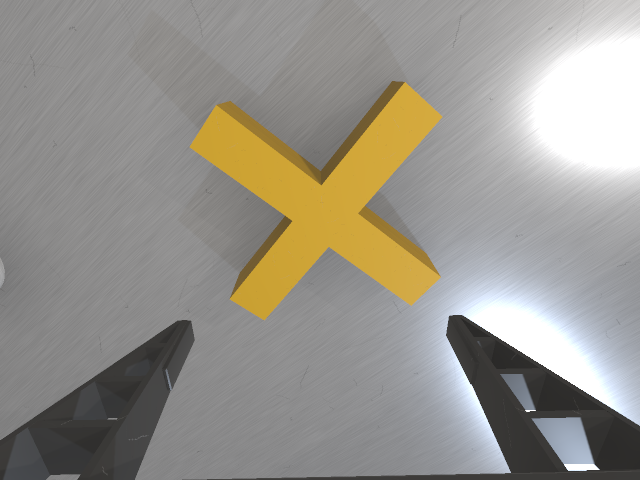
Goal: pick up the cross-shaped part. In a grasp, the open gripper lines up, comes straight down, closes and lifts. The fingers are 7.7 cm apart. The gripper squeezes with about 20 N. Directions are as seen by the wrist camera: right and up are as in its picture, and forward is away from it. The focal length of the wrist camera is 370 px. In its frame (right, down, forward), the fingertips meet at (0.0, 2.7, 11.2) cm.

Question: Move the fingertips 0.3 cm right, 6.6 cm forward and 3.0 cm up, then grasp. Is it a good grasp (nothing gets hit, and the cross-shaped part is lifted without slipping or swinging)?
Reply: No

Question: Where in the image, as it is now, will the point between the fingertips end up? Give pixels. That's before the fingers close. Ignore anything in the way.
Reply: (325, 233)

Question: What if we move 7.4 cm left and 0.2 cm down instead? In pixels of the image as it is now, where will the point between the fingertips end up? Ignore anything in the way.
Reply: (77, 333)

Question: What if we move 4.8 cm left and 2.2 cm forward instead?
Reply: (187, 313)
